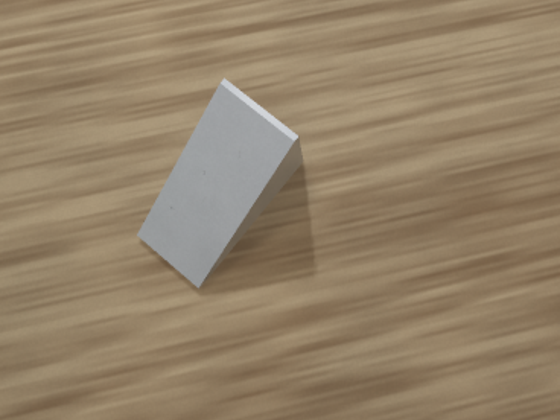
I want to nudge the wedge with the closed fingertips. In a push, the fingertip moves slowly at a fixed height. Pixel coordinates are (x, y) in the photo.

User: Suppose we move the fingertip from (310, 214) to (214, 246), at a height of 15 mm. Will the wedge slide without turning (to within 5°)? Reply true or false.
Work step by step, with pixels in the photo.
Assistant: In the photo, it goes mostly left.
The center of mass is at (231, 173).
The push's line passes below the center of mass.
Pushing left, below the center of mass, turns it clockwise.
Answer: false
